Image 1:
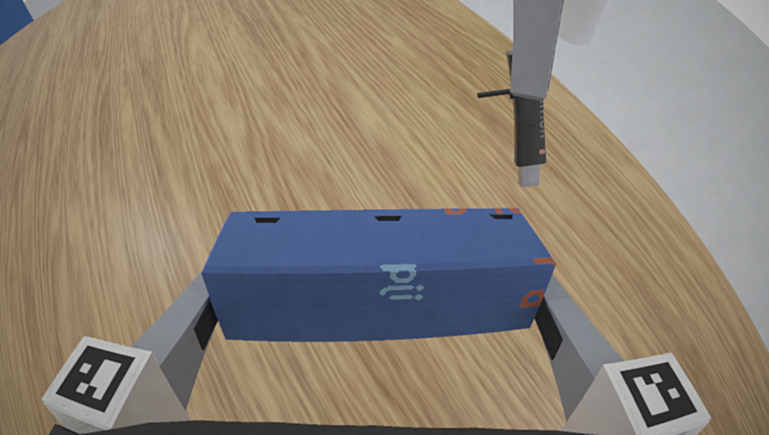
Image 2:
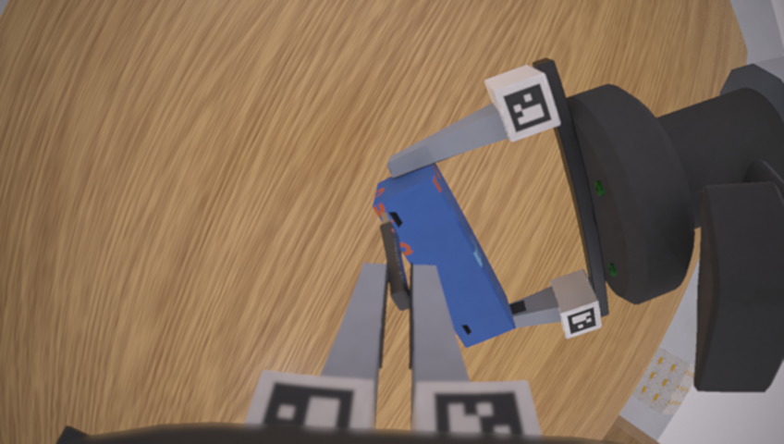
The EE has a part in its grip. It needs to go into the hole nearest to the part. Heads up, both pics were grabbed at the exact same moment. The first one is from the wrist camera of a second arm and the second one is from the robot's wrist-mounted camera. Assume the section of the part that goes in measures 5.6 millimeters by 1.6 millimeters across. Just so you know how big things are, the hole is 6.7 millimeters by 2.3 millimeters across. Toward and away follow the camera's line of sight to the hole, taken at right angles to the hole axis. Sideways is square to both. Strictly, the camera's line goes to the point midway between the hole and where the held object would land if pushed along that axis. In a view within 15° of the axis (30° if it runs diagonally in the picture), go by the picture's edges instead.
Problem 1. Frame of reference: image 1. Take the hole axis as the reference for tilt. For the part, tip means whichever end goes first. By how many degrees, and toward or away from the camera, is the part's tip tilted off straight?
10 degrees, away from the camera.

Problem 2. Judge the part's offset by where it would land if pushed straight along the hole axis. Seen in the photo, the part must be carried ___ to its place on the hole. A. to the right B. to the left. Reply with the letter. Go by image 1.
B

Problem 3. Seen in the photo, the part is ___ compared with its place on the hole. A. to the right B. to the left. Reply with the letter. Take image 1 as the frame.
A

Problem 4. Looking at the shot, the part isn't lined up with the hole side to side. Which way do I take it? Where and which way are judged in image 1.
Left

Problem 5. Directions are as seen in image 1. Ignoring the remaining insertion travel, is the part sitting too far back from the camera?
Yes.

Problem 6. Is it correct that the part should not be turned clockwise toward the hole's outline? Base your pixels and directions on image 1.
Yes

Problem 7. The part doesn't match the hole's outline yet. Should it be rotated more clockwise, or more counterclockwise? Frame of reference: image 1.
It should be rotated more counterclockwise.

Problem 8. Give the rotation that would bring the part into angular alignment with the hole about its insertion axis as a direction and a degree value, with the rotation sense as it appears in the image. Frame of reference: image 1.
anticlockwise 8 deg

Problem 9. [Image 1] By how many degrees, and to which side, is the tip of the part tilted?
12° to the right

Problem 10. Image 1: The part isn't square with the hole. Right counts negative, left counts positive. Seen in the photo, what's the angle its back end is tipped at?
12°
